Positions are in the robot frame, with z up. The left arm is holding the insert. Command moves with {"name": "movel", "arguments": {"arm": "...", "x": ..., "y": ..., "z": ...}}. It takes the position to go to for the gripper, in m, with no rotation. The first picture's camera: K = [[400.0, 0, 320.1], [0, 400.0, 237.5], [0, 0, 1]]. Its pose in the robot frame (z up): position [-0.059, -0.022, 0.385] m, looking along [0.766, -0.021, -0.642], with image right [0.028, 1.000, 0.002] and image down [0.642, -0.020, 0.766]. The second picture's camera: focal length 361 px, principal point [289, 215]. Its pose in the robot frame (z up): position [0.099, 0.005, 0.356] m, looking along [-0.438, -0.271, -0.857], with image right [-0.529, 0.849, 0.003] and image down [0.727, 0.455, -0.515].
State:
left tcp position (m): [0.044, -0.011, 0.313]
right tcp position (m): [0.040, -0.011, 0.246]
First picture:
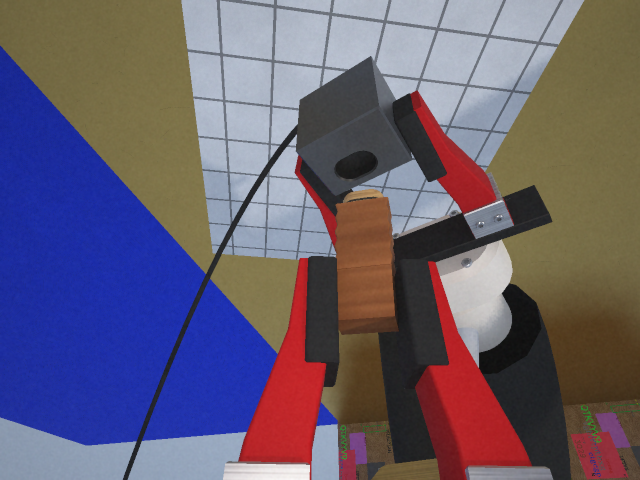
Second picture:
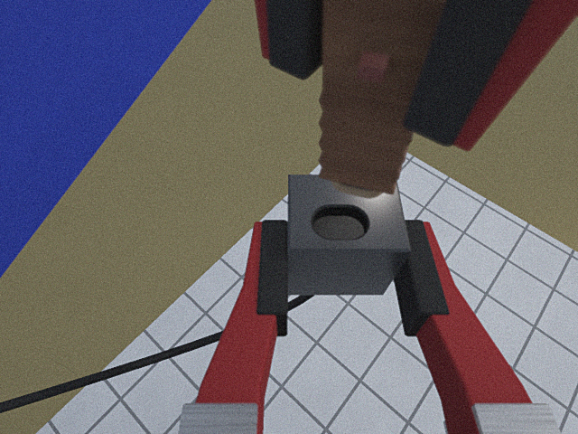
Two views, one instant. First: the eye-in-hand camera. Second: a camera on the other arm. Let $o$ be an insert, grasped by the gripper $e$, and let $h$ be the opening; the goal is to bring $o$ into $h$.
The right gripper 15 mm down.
{"name": "movel", "arguments": {"arm": "right", "x": 0.040, "y": -0.011, "z": 0.231}}
